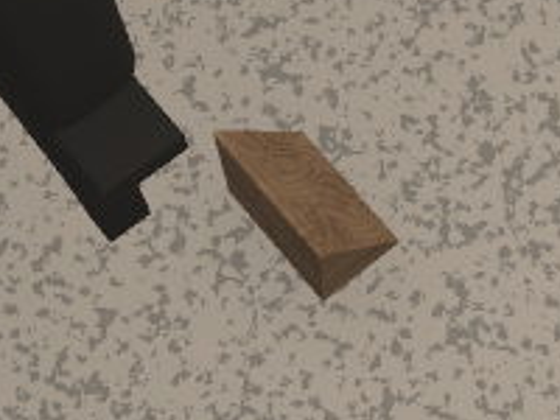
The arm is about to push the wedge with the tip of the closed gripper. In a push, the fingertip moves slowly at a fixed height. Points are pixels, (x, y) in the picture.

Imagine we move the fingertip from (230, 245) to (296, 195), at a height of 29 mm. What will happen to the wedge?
It slides along with almost no turn.
